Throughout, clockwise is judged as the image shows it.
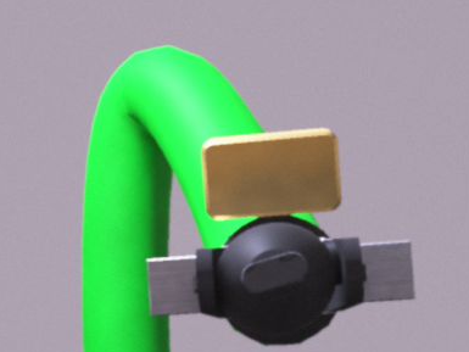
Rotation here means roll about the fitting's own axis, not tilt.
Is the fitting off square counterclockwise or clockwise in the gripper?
Counterclockwise
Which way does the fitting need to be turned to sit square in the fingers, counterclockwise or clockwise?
Clockwise
